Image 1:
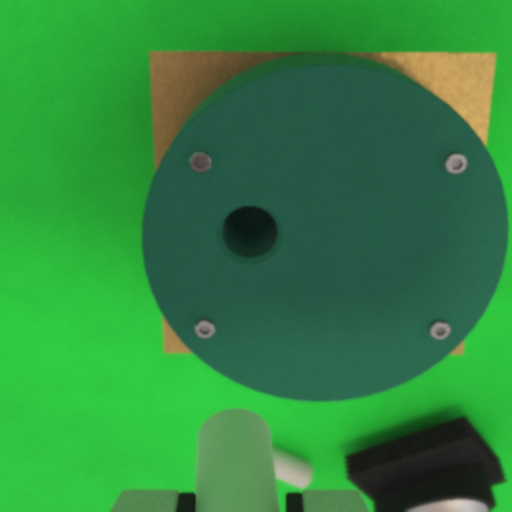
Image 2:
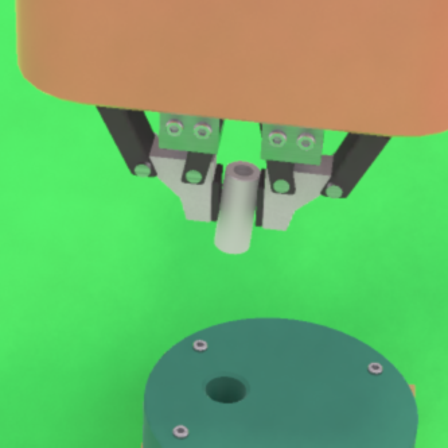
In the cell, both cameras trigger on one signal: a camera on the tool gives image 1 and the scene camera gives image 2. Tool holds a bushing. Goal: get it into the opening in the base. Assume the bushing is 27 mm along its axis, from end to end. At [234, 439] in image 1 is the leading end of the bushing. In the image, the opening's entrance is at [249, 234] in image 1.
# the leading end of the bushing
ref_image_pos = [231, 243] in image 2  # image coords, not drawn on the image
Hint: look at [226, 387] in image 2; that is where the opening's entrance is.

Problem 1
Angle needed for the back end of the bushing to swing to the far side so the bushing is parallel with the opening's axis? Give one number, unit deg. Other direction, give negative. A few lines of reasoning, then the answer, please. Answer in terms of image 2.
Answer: If it were straight, the bushing would be seen about 55° from end-on
It's seen about 54° from end-on
Its back end leans 55 - 54 = 1° to the near side, so its tip points to the far side
Answer: 1
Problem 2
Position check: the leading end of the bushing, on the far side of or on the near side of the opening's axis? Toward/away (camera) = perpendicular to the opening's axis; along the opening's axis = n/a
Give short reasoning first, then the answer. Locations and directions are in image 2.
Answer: Image 2: tip at [231, 243], opening at [226, 387]
Image 1: tip at [234, 439], opening at [249, 234]
Let g be the gap along the axis, d the offset away from image 2's camera, and s the offset to the right in image 2
s ≈ -0.9 mm
In image 2 it looks 42.9 mm out along the axis: 0.76 g + 0.65 d = 42.9
In image 1 it looks 29.7 mm out along the axis: 0.39 g - 0.91 d - 0.15 s = 29.7
Solving: g = 61.6 mm, d = -6.1 mm
Answer: Near side
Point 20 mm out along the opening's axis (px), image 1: [246, 272]
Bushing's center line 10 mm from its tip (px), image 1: [236, 494]
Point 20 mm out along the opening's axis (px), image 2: [229, 338]
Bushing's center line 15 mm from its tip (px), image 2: [238, 202]
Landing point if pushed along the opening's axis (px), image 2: [222, 399]
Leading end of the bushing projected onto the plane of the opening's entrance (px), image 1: [247, 257]
